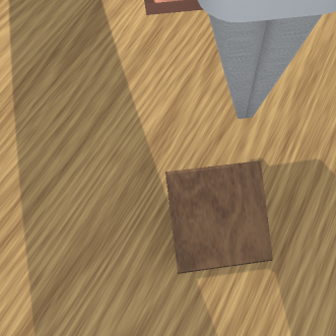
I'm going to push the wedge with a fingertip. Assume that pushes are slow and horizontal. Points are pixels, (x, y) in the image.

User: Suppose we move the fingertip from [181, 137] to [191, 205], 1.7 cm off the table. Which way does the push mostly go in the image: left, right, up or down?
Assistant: down

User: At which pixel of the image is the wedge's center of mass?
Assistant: [217, 208]

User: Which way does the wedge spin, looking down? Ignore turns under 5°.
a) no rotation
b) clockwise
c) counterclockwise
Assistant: c
